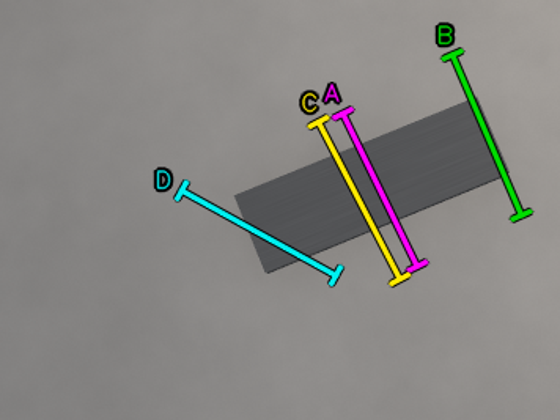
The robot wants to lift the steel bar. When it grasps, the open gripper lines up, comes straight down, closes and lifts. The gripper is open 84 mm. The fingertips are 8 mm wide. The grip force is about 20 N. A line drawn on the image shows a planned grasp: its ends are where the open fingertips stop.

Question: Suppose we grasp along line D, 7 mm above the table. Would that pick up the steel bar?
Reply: No.
